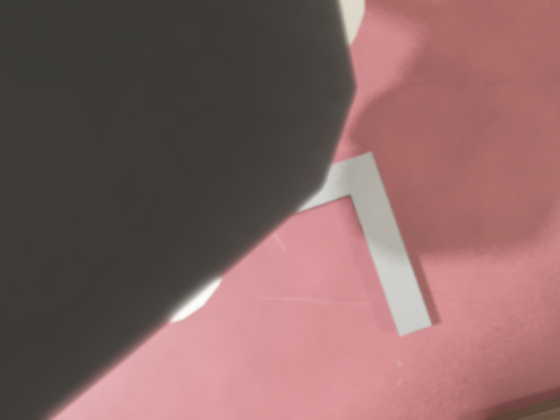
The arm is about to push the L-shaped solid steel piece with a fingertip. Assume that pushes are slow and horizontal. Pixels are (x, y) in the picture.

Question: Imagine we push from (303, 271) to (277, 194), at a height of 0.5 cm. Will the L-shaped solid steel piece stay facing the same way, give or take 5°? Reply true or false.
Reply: false
